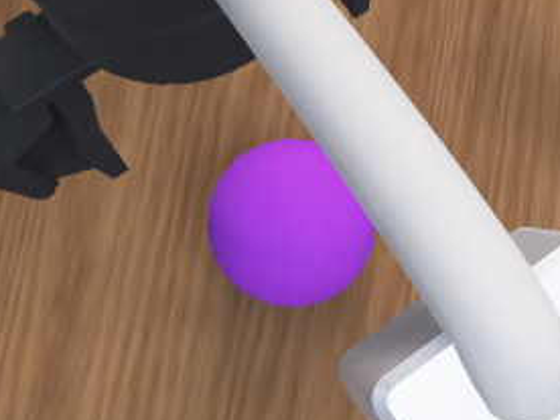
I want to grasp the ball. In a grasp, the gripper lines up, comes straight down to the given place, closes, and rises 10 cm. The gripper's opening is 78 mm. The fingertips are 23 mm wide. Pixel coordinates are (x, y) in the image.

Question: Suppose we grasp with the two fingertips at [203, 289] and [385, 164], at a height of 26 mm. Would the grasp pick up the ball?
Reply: Yes
